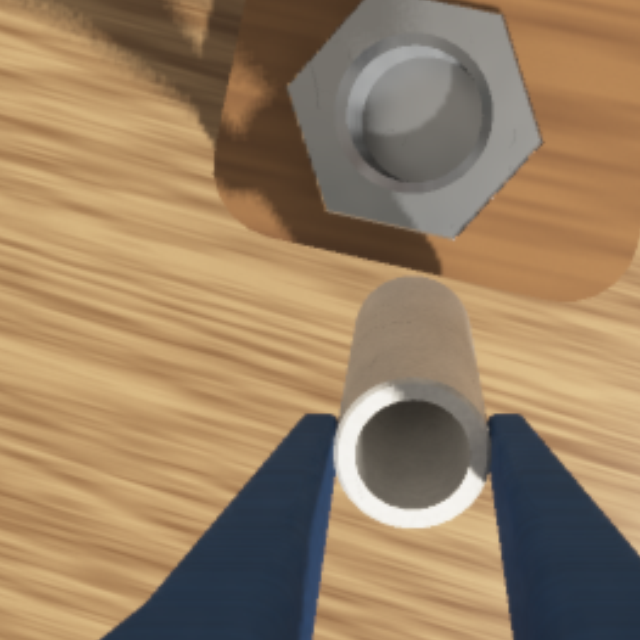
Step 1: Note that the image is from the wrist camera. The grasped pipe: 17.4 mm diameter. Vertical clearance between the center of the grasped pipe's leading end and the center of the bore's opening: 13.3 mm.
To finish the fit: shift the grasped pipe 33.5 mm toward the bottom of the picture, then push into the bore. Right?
No. That move goes the wrong way. Tilt the grasped pipe's tail end 6° to the left and 8° toward the top of the picture, pivoting on its tip. Shift the grasped pipe 33.5 mm toward the top of the picture. Then slide it straight in.
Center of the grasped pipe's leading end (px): [412, 332]
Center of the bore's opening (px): [413, 113]
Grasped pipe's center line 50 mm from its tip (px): [412, 435]
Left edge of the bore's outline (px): [345, 114]
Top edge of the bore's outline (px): [413, 44]
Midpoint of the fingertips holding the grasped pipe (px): [412, 436]
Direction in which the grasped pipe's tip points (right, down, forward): [0.00, -0.21, 0.98]
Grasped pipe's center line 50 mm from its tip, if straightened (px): [365, 373]
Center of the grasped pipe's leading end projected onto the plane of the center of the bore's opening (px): [421, 325]
